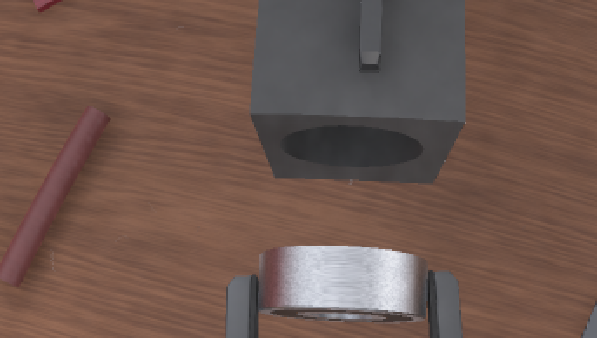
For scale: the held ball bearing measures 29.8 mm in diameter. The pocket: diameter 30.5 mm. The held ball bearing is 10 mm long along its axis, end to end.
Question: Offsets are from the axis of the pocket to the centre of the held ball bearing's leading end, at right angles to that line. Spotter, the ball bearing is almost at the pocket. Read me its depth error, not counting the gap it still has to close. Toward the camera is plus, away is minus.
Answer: +20.6 mm
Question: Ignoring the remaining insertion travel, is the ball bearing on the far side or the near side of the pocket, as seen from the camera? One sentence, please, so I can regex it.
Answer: It is on the near side.
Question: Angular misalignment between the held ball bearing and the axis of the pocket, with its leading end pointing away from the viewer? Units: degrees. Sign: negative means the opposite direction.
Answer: 1
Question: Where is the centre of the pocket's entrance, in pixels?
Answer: [351, 148]
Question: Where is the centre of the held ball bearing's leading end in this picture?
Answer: [344, 260]
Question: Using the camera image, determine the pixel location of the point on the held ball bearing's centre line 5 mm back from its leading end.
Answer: [342, 288]
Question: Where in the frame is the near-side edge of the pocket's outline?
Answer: [352, 125]
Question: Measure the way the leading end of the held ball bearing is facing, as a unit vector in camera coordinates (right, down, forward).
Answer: [0.05, -1.00, 0.05]
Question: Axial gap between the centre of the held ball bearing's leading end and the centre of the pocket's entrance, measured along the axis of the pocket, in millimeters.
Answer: 26.8 mm
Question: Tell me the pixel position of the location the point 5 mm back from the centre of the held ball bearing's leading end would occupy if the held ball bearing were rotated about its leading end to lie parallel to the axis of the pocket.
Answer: [343, 288]
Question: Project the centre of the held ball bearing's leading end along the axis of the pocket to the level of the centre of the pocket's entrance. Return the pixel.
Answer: [349, 116]
